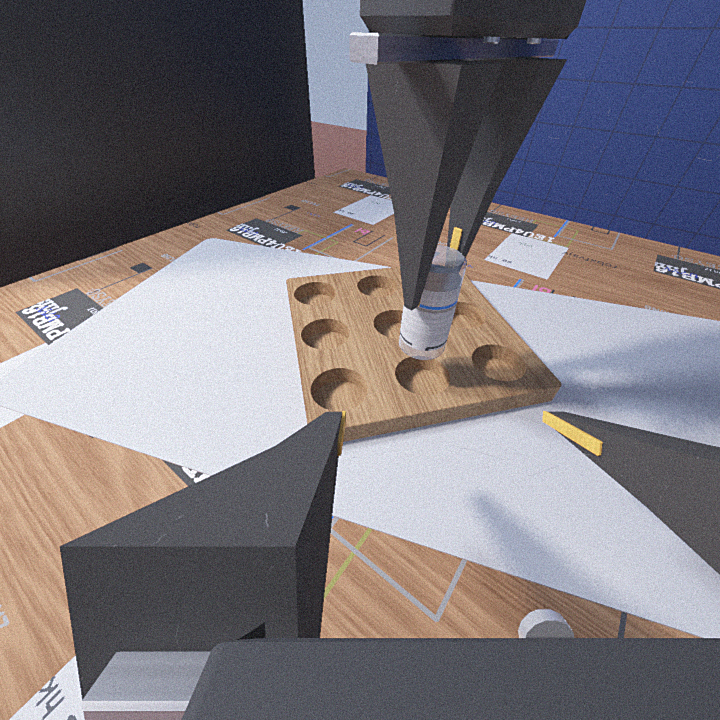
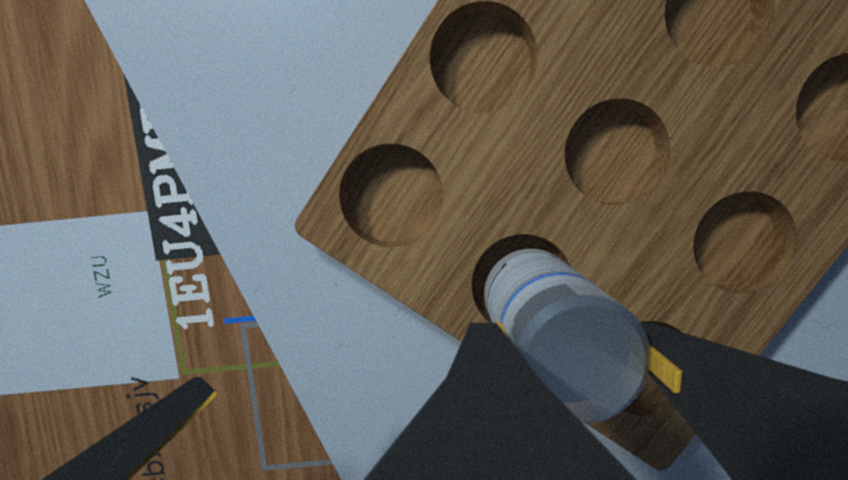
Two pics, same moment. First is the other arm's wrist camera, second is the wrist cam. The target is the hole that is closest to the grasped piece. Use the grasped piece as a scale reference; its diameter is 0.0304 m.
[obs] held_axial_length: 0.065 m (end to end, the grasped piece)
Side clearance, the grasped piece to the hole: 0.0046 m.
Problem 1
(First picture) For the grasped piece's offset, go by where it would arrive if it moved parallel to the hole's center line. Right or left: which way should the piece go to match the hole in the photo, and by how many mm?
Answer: Right, 4.4 mm

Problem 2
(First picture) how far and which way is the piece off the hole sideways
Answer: 4.4 mm left

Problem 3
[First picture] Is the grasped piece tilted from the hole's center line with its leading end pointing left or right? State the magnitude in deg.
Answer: 0°
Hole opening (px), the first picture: [422, 374]
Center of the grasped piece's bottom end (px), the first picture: [421, 346]
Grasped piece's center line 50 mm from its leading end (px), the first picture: [434, 280]
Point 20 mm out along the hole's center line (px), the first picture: [426, 354]
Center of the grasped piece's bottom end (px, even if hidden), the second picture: [528, 292]
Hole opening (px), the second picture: [522, 284]
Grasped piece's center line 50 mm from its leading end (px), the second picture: [567, 341]
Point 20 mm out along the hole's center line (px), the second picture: [532, 297]
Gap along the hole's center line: 26.7 mm
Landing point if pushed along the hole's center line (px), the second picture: [515, 275]
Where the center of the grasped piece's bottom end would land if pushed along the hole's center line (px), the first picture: [416, 373]

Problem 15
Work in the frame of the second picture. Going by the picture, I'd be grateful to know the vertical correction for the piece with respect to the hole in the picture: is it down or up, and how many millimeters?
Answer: Down, 3.6 mm
